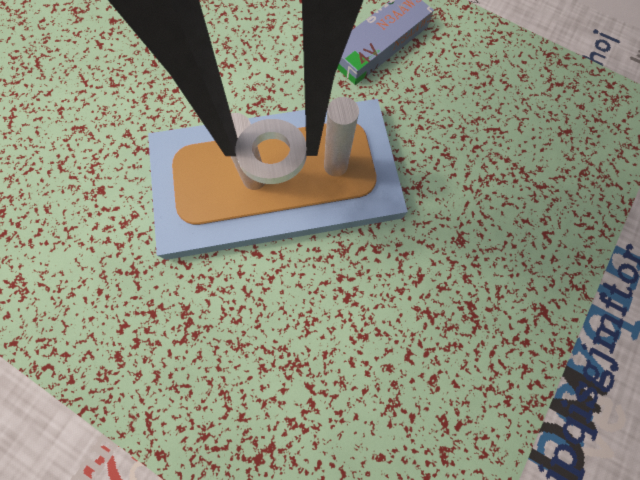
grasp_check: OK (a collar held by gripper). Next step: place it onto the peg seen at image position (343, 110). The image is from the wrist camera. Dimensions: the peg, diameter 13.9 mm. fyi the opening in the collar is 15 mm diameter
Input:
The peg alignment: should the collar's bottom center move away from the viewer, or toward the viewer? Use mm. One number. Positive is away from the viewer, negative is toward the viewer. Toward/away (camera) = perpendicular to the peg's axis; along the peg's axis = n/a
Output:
23

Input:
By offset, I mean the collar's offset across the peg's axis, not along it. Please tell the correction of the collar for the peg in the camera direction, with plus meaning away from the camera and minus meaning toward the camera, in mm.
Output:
+23 mm

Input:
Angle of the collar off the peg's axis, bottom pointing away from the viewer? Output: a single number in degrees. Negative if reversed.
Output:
-6

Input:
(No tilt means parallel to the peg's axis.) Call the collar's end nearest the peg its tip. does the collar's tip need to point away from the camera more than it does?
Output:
yes
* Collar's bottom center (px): (272, 154)
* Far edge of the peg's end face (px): (342, 96)
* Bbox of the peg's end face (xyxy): [327, 96, 359, 124]
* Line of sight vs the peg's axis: 36 degrees
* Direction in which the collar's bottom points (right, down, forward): [-0.02, 0.35, 0.94]
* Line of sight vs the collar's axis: 35 degrees
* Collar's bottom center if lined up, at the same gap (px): (344, 103)
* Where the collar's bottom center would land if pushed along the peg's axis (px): (273, 159)
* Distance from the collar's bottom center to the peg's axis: 38 mm
